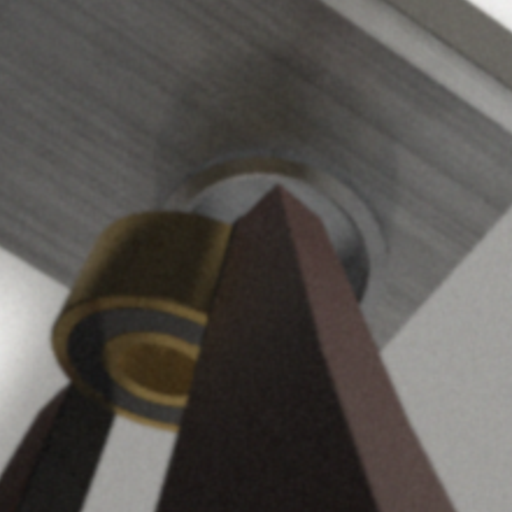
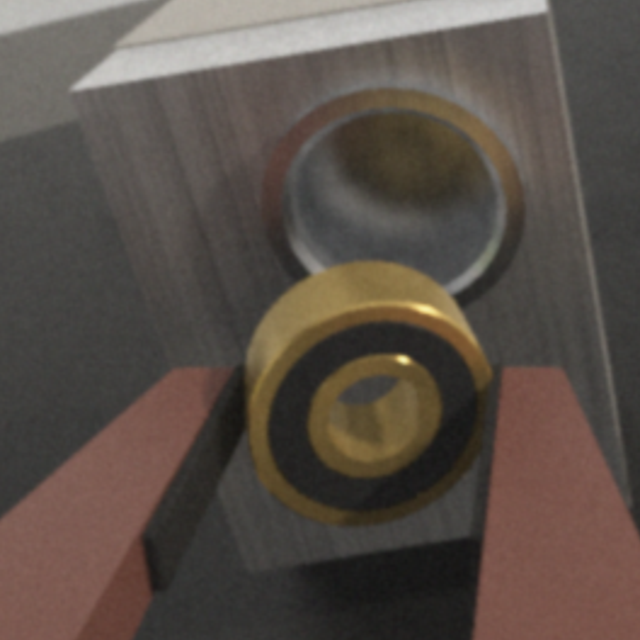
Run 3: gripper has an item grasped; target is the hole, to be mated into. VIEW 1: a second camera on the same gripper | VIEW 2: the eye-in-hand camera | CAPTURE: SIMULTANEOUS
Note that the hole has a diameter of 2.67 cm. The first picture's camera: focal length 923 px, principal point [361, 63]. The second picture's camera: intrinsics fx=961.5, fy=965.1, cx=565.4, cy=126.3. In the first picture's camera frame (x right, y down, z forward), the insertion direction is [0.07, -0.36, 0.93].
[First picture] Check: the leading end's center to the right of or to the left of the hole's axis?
left
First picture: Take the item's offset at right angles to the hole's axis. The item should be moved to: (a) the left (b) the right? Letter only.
b
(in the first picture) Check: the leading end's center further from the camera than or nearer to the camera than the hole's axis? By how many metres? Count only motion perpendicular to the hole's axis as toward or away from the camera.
0.007 m nearer
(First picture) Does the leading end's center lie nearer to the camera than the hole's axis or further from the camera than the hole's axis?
nearer
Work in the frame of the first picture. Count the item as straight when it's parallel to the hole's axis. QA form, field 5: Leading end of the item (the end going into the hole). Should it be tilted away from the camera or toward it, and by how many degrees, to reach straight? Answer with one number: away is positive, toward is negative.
17°
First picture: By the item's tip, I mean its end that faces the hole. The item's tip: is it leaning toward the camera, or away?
toward
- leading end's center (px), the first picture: [193, 285]
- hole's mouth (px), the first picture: [268, 264]
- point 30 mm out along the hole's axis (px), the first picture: [224, 414]
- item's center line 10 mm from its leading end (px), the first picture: [167, 356]
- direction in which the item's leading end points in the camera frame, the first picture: [0.15, -0.60, 0.78]
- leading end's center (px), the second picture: [361, 366]
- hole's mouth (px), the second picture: [394, 211]
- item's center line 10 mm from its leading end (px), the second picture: [373, 409]
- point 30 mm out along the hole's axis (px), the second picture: [364, 347]
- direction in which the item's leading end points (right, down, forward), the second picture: [-0.32, -0.22, 0.92]
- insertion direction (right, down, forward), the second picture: [-0.06, -0.37, 0.93]
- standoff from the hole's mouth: 0.019 m
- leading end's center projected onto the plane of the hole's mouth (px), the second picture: [380, 281]
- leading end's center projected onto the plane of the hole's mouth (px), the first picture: [225, 207]
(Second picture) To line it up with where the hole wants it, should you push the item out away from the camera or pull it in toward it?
Pull in
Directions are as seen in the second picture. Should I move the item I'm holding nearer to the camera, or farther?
I should move it nearer.
